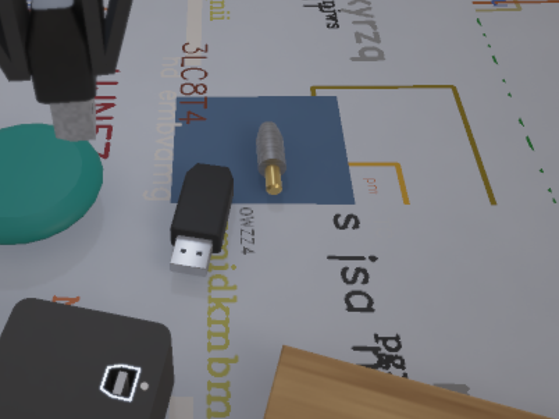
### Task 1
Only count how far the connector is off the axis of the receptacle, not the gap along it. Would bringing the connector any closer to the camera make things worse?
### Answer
No
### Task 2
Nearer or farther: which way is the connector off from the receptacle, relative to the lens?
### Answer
Farther
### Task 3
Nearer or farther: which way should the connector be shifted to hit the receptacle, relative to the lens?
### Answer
Nearer
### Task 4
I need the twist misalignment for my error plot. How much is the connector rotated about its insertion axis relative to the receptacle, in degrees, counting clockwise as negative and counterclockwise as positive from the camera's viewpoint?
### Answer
17°
